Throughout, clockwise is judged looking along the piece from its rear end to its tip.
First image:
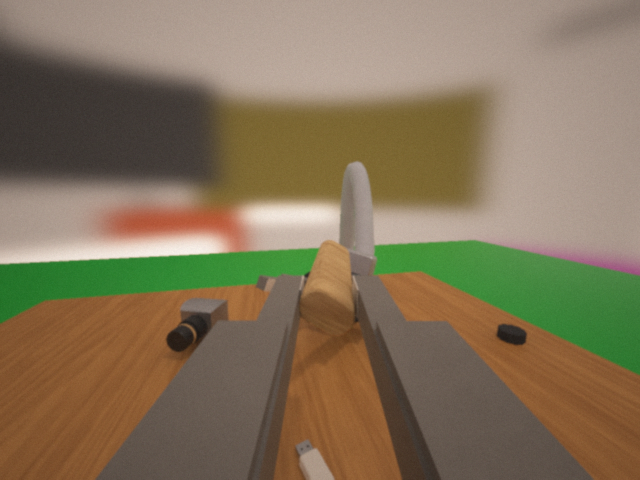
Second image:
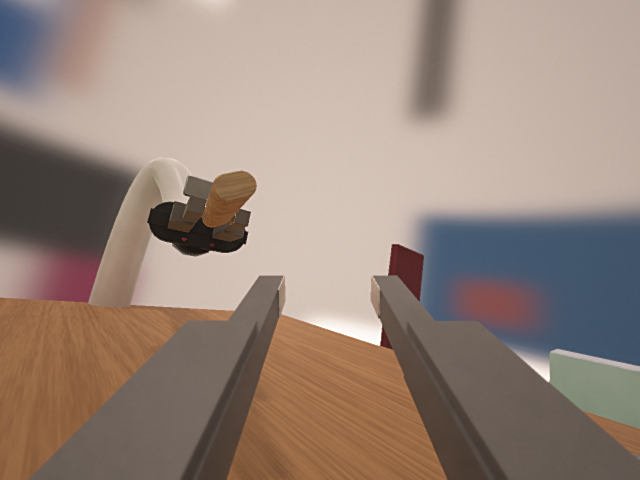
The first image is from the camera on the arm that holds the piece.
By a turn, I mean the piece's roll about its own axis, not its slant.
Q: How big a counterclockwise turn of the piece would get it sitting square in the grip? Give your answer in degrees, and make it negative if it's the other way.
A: 30.8
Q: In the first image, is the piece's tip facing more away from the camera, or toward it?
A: Away
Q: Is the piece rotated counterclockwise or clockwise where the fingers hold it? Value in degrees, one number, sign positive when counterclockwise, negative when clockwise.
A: -30.8
